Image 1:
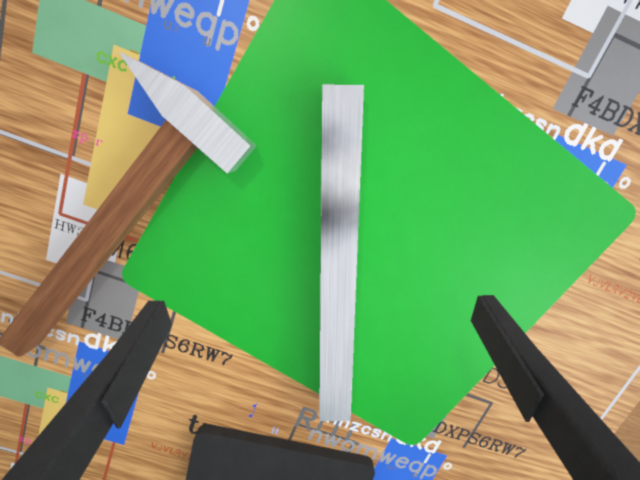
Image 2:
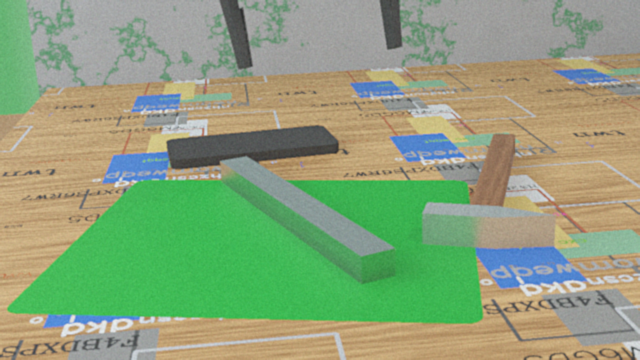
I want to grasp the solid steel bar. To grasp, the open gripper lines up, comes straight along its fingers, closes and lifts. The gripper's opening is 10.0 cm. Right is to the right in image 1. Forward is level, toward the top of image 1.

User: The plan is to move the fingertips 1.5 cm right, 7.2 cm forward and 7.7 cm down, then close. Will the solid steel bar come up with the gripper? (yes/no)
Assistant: no
